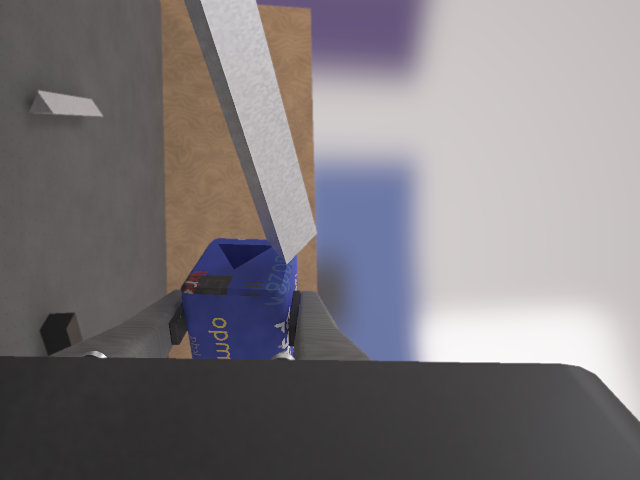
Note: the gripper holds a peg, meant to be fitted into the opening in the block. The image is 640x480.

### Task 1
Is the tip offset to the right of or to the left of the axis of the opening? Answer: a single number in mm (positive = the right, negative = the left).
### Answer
+15
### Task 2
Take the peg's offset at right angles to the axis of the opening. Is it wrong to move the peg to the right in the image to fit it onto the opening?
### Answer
Yes
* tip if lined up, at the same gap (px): (241, 240)
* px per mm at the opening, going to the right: 3.2
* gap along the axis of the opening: 4 mm
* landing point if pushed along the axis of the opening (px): (290, 258)
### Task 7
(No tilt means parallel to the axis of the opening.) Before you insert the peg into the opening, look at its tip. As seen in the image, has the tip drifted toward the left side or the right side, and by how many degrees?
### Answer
The right side, 13 degrees
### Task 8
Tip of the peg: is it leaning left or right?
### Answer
Right.
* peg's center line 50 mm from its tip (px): (237, 77)
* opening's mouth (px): (242, 252)
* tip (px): (290, 246)
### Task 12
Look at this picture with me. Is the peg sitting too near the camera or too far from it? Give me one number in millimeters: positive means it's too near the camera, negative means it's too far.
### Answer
+6 mm
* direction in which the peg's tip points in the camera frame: [0.21, 0.81, 0.54]
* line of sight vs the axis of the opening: 62 degrees
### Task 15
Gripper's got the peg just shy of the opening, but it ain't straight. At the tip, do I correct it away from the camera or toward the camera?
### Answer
Toward
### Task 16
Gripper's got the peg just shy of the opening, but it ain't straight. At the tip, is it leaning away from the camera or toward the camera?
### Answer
Away
